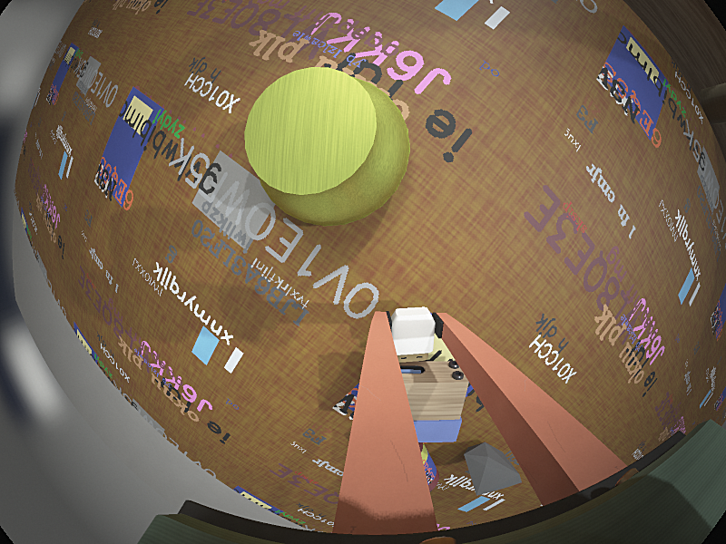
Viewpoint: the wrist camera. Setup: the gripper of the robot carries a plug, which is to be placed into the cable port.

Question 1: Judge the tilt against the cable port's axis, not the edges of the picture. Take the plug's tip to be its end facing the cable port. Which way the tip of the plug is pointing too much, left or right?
It points too much to the right.
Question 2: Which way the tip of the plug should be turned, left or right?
It should be turned to the left.
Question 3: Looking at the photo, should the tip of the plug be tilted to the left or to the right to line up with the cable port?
To the left.
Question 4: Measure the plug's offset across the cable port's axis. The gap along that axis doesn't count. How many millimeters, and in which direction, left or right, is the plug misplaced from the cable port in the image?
1.4 mm, right
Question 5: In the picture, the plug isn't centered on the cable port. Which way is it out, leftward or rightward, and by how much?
Rightward, 1.4 mm
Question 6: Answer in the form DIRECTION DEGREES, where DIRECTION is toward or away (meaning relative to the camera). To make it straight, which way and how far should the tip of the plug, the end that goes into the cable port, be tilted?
toward 7
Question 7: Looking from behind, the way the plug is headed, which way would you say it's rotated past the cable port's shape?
Counterclockwise.
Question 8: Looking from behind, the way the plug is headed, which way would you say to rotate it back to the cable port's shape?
Clockwise.
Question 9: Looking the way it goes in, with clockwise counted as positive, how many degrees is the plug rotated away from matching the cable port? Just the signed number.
-6
